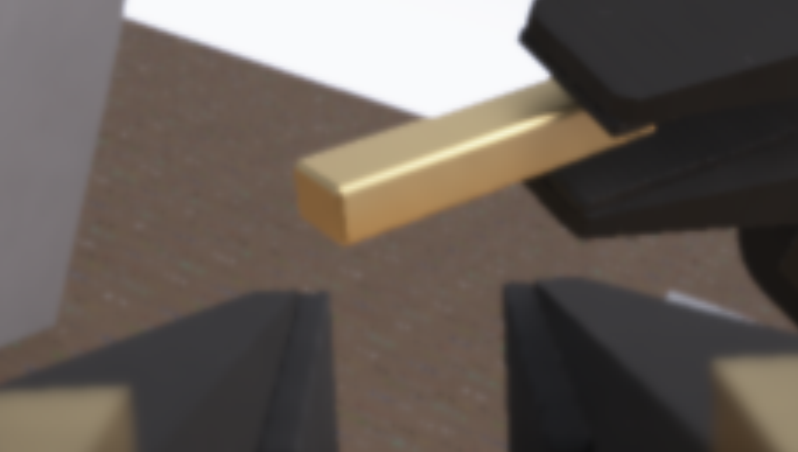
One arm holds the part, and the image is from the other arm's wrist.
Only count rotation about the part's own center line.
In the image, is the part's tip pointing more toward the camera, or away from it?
Toward
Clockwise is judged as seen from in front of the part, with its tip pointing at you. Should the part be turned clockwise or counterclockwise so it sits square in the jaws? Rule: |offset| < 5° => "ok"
Clockwise
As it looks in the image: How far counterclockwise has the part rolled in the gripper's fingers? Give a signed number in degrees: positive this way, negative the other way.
+23
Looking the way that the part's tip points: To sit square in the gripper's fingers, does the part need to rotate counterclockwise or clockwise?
Counterclockwise
